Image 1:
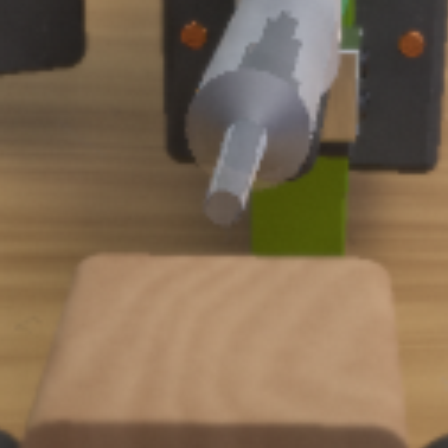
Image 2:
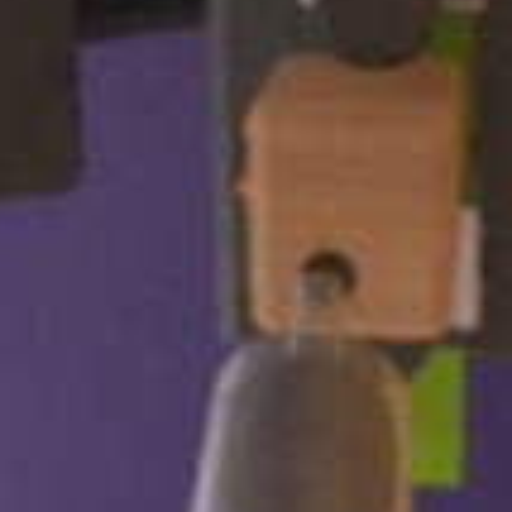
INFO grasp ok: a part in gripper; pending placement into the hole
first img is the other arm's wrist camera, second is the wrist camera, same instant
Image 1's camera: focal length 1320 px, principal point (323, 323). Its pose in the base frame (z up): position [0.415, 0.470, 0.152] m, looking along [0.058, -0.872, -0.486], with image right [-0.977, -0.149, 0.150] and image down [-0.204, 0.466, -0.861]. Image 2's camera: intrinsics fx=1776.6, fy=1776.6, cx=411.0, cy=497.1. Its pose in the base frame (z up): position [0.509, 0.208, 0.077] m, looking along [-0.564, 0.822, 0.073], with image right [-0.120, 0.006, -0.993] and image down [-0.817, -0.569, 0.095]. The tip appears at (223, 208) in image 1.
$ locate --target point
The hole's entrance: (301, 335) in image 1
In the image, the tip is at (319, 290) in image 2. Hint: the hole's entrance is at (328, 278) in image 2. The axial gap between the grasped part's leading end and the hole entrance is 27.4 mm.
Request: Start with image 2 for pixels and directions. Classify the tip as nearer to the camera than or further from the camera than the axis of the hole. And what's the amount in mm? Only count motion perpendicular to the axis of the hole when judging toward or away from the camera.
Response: nearer, 8 mm

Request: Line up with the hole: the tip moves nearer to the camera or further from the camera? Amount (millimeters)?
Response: further, 8 mm

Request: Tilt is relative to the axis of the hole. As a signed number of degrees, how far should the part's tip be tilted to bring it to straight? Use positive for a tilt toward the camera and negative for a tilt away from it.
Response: -3°

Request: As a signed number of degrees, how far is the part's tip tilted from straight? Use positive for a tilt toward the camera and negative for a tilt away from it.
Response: +3°
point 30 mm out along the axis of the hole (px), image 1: (303, 182)
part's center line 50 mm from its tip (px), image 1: (269, 69)
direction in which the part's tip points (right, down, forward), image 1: [-0.06, 0.45, -0.89]
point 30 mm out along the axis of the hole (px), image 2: (297, 384)
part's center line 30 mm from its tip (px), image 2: (308, 446)
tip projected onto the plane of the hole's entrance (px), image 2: (345, 203)
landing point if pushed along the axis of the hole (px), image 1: (204, 352)

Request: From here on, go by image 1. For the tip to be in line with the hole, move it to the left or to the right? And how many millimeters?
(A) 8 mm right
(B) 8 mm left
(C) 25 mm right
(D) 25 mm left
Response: A

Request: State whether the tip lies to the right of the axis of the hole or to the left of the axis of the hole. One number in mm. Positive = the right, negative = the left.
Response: -8
